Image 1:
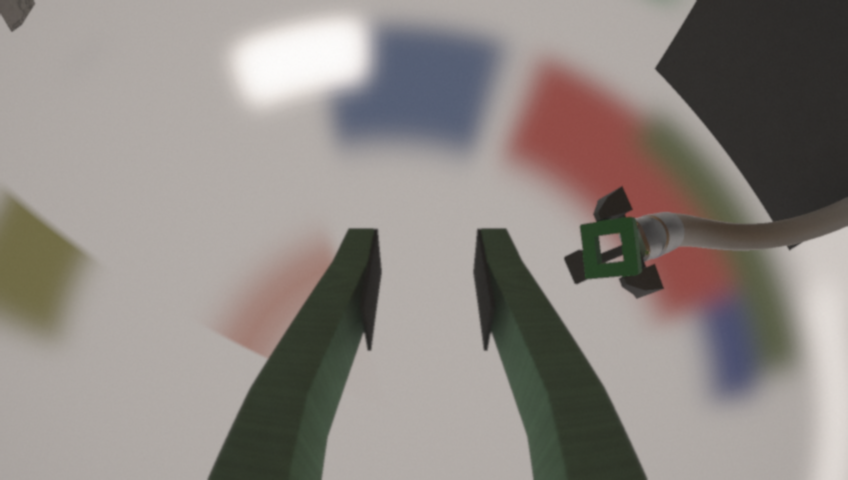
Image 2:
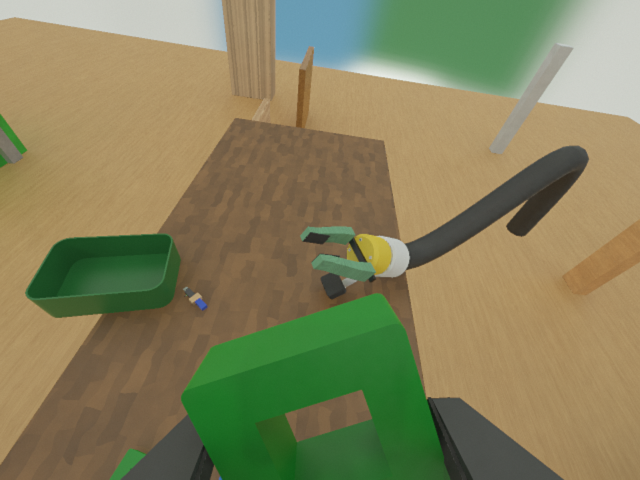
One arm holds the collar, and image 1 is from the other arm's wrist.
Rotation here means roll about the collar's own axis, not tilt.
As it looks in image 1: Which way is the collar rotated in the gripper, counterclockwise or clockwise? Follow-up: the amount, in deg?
16° clockwise
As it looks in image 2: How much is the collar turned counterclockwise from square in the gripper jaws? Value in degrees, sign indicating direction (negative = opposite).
16
